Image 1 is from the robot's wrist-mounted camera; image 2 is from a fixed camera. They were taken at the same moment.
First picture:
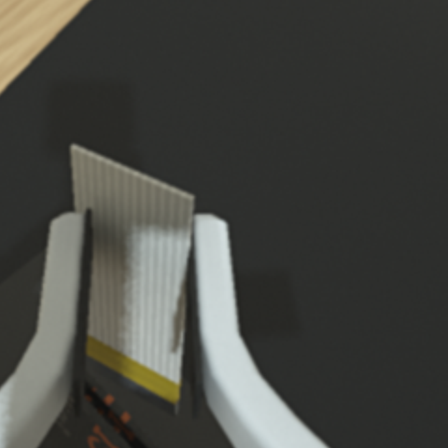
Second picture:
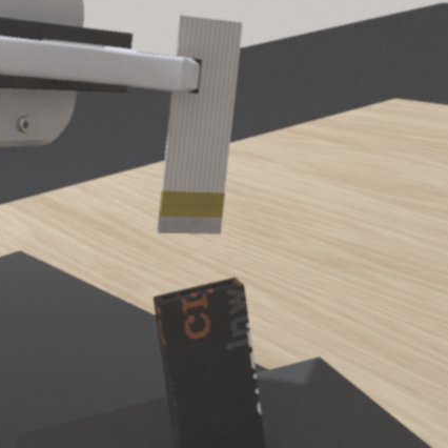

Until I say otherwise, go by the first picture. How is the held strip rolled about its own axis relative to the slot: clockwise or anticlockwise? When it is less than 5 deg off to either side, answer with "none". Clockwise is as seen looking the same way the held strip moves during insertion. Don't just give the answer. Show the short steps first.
Across its bottom, its midline runs from (87, 363) to (176, 414)
Matched to the slot, that would run from (93, 356) to (170, 422)
So it's rolled about 11° anticlockwise
Answer: Anticlockwise

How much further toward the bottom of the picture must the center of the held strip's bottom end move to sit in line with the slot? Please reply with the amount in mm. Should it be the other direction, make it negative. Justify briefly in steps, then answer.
Bottom at (130, 388), slot at (110, 416)
Gap along the axis ≈ 14.2 mm
Pushed straight in, it lands at (112, 417)
Its miss has a component of 1.3 px toward the bottom of the picture
Scale that way ≈ 5.84 px/mm
Offset = 1.3 / 5.84 = 0.2 mm
Answer: -0.2

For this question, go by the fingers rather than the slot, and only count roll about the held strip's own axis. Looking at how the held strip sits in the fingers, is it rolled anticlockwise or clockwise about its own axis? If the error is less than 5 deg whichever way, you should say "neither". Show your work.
Across its bottom, its midline runs from (87, 363) to (176, 414)
Square in the fingers, that would run from (79, 387) to (182, 389)
So it's rolled about 30° clockwise
Answer: Clockwise

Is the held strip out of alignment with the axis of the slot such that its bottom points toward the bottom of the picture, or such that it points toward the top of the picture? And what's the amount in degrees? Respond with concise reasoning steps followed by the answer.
Bottom at (130, 388)
50 mm back along its center line: (130, 178)
If it were straight, that would be at (230, 232)
The difference has a component of 49.3 px toward the top of the picture
At about 7.07 px/mm, that's 49.3 / 7.07 = 7.0 mm
Its upper end leans asin(7.0 / 50) = 8° that way, so its bottom points toward the bottom of the picture
Answer: Down, 8 deg

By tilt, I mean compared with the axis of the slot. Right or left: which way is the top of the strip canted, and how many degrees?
Left, 13 degrees
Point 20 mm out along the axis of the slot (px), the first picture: (137, 373)
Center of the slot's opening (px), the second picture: (198, 289)
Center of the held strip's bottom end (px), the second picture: (189, 233)
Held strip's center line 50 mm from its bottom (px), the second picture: (211, 24)
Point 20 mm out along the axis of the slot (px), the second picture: (187, 209)
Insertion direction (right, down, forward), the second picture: [0.15, 0.98, 0.14]
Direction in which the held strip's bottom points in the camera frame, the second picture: [-0.10, 0.99, 0.02]
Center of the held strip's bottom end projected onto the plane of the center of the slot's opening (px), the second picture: (197, 289)

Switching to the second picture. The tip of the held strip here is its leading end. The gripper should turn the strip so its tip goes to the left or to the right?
So the tip goes to the right.

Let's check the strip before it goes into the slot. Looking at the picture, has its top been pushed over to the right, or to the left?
Right
